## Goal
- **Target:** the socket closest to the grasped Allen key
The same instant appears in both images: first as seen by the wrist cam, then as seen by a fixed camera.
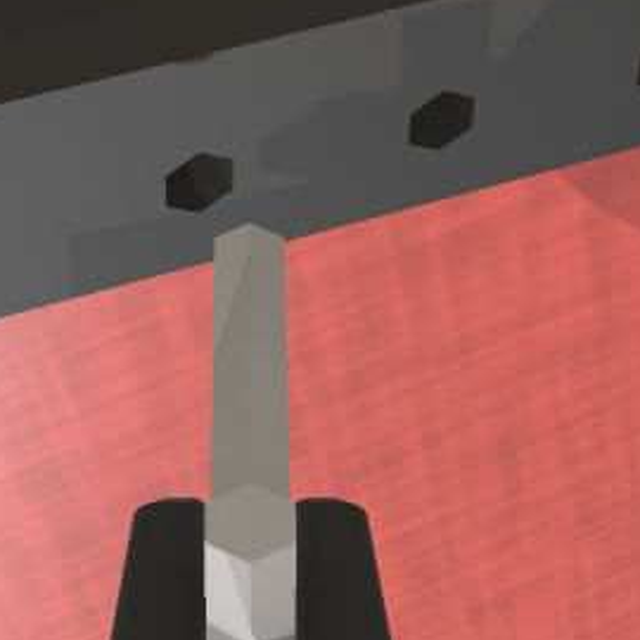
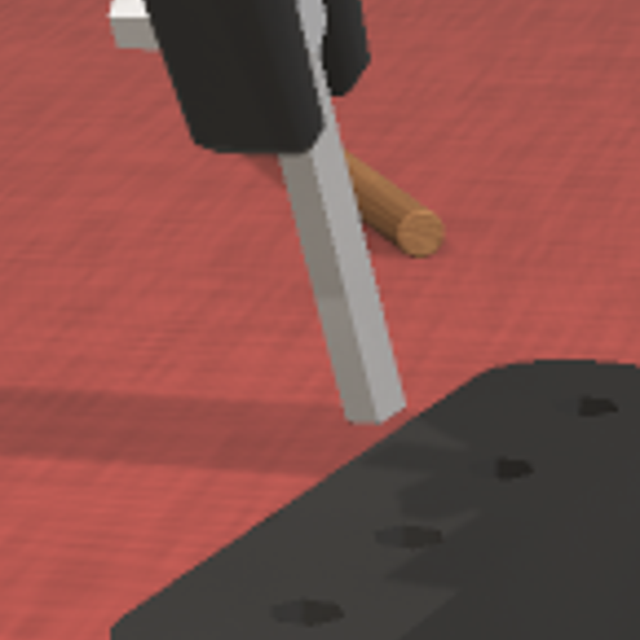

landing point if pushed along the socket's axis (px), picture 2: [373, 532]
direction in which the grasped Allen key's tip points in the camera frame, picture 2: [0.21, 0.80, 0.57]
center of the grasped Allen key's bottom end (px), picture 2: [374, 407]
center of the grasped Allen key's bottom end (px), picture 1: [249, 249]

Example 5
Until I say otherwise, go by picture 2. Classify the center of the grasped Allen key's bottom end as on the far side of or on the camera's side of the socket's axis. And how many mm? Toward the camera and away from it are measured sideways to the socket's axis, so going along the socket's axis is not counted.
1 mm to the far side

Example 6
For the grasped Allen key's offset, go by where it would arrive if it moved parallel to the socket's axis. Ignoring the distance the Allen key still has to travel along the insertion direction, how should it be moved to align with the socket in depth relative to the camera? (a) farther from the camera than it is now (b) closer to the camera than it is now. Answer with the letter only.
b
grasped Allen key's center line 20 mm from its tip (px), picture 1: [250, 443]

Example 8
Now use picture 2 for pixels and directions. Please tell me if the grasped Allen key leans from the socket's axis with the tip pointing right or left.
right

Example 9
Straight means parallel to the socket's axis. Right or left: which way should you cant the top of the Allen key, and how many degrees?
Right, 12 degrees

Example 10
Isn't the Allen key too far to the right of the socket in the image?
No

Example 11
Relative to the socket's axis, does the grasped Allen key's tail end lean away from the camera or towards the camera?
towards

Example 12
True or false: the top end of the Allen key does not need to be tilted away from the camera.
False
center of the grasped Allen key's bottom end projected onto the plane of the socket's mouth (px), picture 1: [197, 154]
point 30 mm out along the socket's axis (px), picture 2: [412, 202]
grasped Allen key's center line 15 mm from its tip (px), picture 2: [338, 265]
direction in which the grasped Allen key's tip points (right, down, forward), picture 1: [0.01, -0.62, 0.79]
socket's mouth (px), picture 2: [408, 536]
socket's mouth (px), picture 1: [199, 183]
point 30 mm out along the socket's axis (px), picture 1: [345, 457]

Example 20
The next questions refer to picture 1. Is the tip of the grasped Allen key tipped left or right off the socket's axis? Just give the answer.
right

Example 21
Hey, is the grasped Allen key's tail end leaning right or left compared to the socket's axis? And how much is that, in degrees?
18° left
